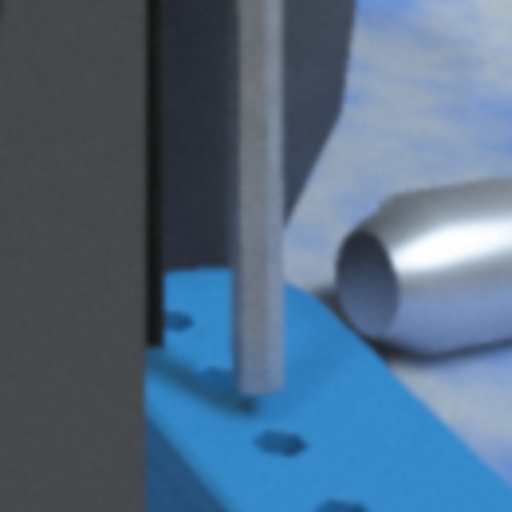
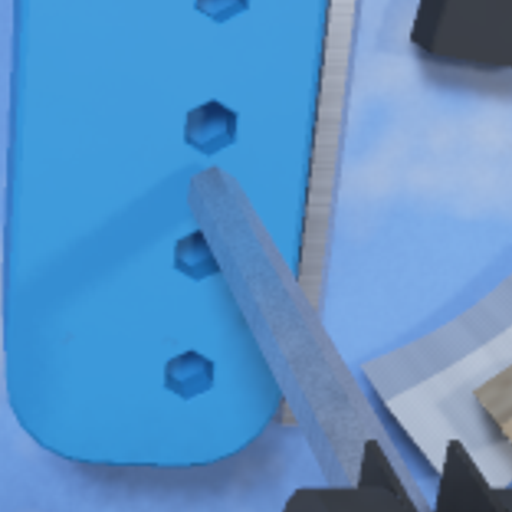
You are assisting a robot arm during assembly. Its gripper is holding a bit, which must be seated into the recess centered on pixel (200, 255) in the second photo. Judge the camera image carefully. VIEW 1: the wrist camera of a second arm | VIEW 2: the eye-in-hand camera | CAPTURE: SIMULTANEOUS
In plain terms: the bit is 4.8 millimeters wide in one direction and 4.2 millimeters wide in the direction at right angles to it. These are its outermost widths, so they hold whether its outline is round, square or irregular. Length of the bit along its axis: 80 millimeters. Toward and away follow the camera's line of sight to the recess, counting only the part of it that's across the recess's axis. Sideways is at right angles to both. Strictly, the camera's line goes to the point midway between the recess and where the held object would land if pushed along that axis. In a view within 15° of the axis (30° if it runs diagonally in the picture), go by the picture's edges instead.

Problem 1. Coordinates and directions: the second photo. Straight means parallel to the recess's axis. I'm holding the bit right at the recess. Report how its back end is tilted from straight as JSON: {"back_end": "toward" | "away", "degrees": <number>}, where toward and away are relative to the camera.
{"back_end": "away", "degrees": 9}

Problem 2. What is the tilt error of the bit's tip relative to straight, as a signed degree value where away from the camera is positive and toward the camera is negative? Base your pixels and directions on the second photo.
-9°

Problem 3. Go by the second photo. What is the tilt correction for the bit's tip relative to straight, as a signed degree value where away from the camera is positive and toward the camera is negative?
+9°

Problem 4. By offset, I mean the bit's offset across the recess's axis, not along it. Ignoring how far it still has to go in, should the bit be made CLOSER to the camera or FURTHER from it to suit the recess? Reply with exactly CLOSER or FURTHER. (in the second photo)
FURTHER

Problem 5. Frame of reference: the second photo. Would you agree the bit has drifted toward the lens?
Yes

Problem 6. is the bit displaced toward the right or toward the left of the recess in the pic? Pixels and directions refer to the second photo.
toward the right

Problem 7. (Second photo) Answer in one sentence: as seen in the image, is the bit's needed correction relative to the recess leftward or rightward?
Its needed correction is leftward.

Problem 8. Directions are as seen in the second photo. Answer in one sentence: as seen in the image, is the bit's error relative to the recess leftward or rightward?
Its error is rightward.
